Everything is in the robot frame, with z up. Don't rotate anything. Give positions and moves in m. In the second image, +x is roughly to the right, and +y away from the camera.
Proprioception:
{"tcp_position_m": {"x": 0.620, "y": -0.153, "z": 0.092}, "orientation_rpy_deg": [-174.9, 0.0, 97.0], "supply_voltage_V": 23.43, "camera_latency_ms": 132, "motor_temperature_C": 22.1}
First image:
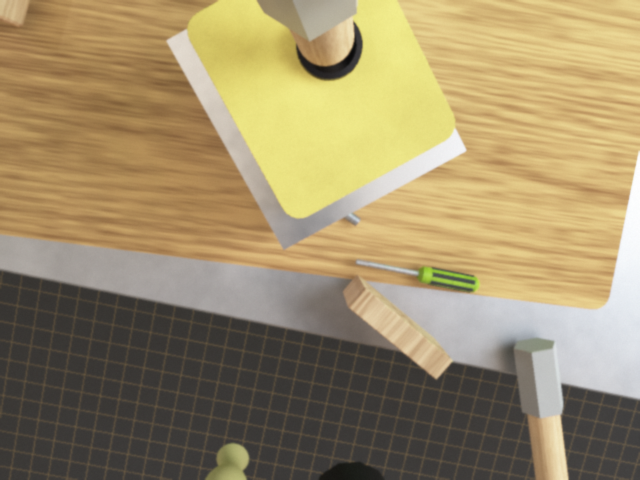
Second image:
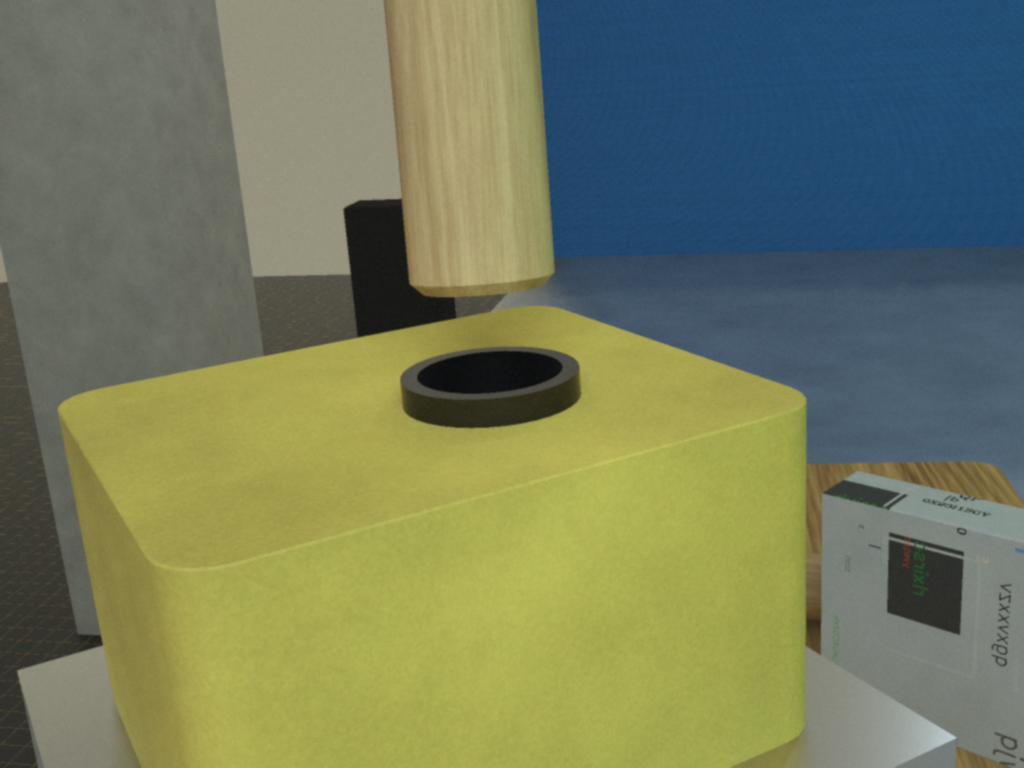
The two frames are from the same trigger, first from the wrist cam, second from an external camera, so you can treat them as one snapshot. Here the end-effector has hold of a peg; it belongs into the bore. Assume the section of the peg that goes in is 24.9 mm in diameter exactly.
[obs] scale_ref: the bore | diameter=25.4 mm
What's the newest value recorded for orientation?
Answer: [-174.9, 0.0, 97.0]
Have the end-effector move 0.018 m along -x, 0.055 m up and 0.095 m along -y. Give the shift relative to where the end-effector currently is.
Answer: {"x": -0.018, "y": -0.095, "z": 0.055}
